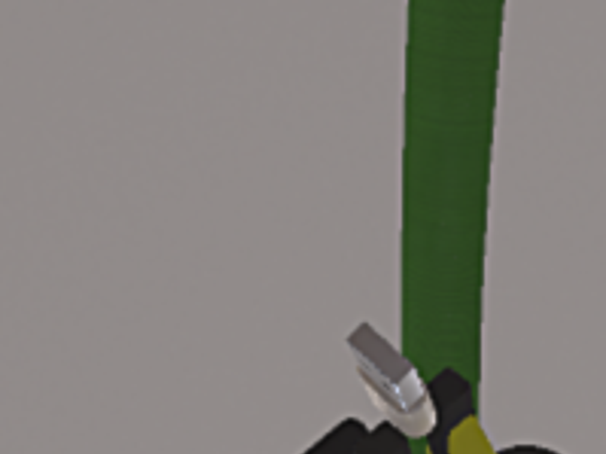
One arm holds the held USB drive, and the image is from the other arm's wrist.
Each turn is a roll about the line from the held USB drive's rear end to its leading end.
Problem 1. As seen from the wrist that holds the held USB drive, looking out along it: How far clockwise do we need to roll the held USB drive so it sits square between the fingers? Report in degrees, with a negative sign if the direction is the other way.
-1

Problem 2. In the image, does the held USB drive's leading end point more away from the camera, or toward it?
Toward
